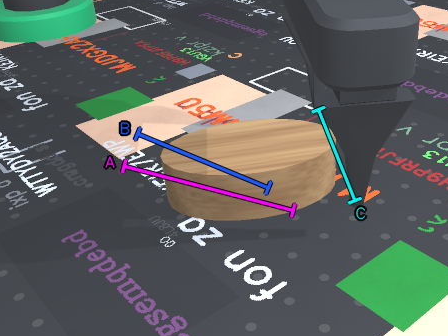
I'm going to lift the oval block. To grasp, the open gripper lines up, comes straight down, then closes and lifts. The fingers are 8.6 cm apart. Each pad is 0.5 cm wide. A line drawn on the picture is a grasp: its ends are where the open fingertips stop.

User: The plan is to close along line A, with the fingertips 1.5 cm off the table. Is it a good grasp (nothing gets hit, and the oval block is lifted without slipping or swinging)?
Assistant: No.
